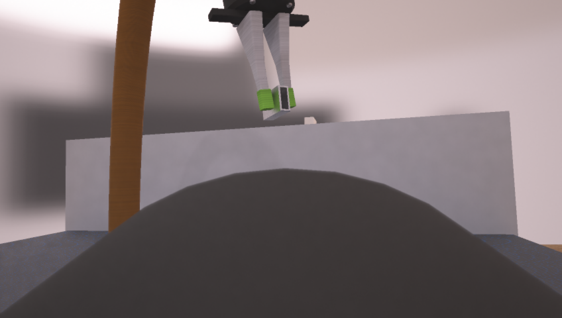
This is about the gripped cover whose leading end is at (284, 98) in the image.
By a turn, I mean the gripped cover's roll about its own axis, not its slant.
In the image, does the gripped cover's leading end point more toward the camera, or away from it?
Toward
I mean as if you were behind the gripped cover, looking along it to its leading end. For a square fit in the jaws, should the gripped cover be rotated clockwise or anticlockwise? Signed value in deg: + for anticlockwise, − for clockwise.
-7
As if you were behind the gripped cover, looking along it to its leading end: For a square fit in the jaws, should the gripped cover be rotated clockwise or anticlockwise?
Clockwise
